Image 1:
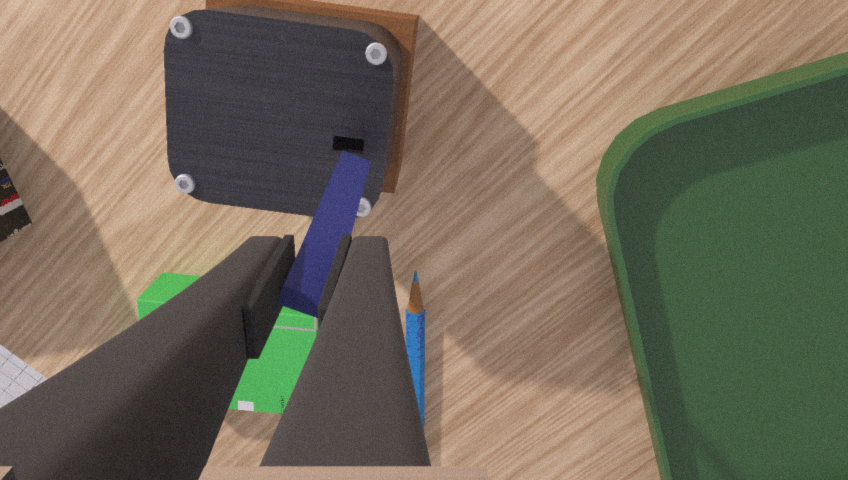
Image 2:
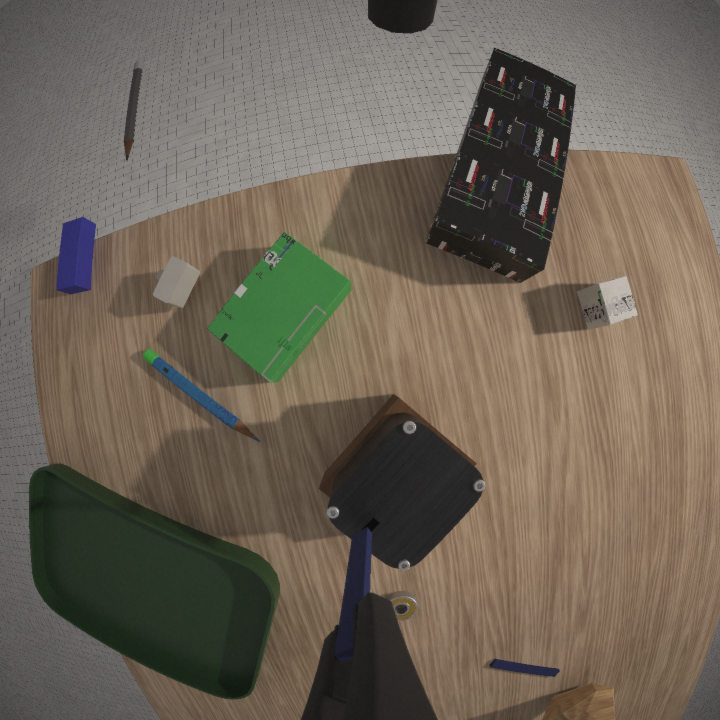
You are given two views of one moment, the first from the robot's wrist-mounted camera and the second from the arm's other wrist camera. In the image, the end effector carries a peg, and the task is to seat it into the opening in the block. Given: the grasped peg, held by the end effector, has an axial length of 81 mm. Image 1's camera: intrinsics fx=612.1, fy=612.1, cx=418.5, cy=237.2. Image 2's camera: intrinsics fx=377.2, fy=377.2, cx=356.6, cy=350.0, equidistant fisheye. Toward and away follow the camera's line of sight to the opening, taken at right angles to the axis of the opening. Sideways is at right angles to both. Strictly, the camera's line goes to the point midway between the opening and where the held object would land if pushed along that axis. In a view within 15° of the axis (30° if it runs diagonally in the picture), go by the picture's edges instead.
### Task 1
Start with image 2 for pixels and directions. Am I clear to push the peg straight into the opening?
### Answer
Not yet. Swing the peg's rear end 2 degrees to the right, pivoting on its tip. Turn it 15 degrees anticlockwise, as seen from its rear end. Move the peg 4.1 mm to the right and 0.6 mm toward the viewer. Then slide it straight in.

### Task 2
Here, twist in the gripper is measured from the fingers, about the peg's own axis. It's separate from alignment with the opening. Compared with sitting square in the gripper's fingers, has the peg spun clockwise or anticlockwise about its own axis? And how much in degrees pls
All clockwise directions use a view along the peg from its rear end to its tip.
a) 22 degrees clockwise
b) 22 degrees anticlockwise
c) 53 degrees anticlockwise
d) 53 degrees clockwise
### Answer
a
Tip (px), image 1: (354, 161)
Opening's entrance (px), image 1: (348, 144)
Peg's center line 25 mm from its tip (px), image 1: (344, 191)
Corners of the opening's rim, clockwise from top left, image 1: (333, 135), (364, 139), (363, 154), (332, 150)
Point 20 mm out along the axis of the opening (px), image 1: (337, 163)
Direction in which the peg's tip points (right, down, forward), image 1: [0.01, -0.40, 0.92]
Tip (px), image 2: (361, 534)
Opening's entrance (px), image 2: (370, 526)
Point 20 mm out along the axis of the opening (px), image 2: (371, 544)
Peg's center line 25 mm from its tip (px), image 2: (359, 560)
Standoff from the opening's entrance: 7.7 mm
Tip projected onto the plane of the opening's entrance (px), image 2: (361, 528)
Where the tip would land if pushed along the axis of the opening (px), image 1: (358, 154)
